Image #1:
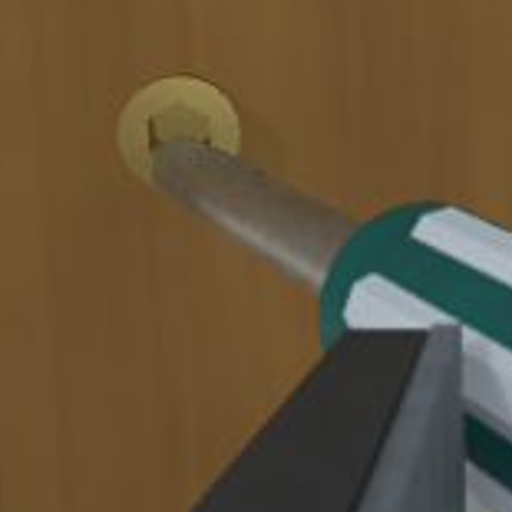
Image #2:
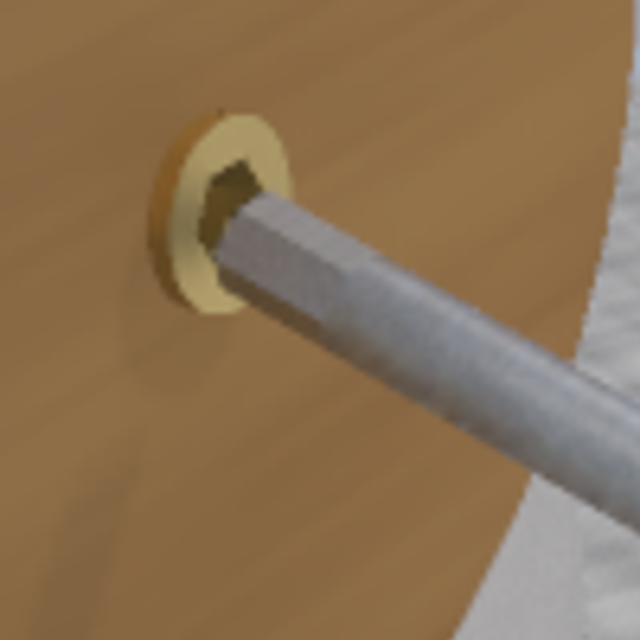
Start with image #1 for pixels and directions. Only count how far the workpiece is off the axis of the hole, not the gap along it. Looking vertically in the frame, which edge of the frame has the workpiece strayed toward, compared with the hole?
The bottom edge

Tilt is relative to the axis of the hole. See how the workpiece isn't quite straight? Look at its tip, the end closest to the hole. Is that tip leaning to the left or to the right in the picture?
Left

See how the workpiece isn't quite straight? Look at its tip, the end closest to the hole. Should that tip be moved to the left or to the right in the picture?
Right

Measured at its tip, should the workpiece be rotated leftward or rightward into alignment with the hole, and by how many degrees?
Rightward, 20°
